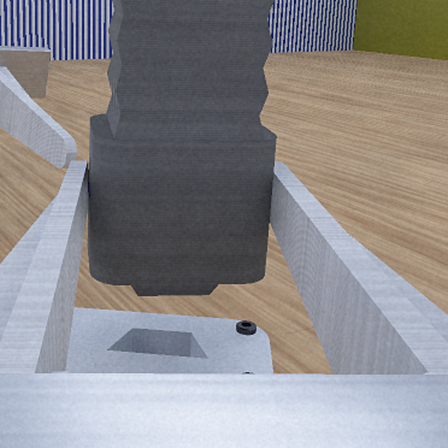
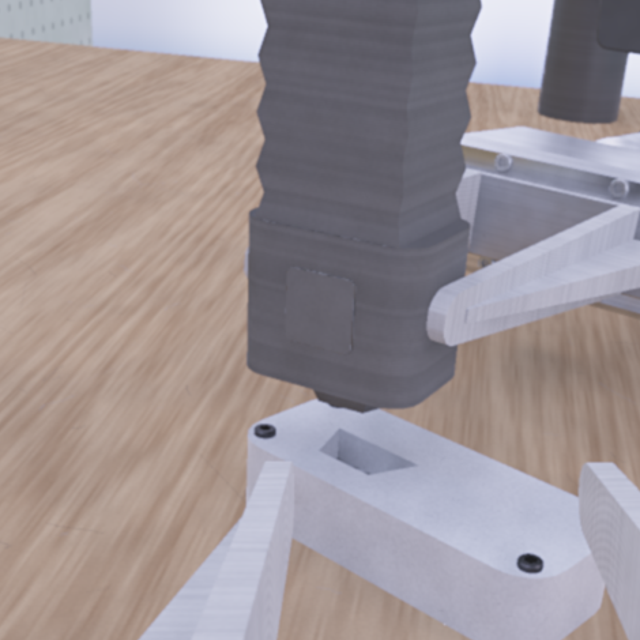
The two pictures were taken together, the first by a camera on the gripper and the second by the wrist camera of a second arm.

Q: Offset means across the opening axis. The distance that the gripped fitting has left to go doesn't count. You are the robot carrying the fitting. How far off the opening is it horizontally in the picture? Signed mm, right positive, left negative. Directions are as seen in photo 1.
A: +2.5 mm
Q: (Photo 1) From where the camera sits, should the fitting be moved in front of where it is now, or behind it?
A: in front
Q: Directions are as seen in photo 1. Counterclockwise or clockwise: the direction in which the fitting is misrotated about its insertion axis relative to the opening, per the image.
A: counterclockwise
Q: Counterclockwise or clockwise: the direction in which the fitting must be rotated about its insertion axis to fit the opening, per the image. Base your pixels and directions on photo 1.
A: clockwise
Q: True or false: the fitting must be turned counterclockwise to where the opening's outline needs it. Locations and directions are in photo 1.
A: False
